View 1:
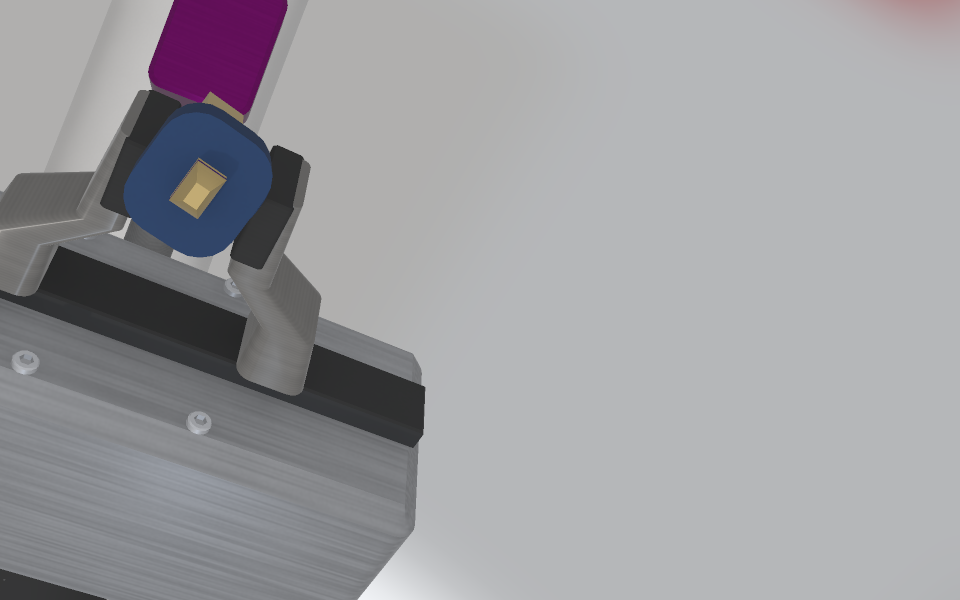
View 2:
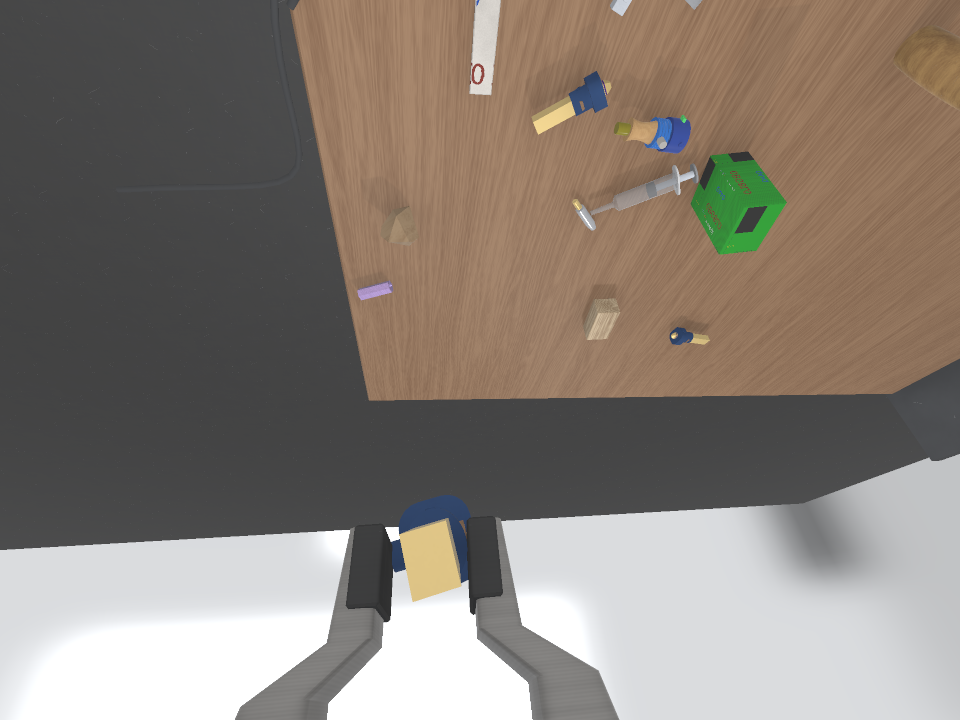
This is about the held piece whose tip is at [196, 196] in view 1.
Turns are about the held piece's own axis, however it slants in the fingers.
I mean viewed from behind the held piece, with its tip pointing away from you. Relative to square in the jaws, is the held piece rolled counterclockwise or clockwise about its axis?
counterclockwise
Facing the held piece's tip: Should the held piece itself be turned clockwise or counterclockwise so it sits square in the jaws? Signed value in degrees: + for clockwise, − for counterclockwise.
-12.1
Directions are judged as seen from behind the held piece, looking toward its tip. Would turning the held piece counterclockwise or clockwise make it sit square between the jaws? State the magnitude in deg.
12.1° clockwise
